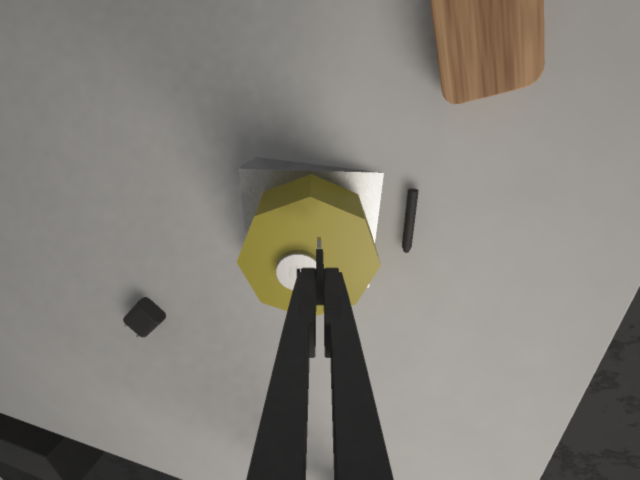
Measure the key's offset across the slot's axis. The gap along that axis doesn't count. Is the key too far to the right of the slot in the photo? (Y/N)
Y
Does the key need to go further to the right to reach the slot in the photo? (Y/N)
N
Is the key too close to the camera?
Yes.
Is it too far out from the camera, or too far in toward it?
Too far in toward the camera, 34.8 mm.
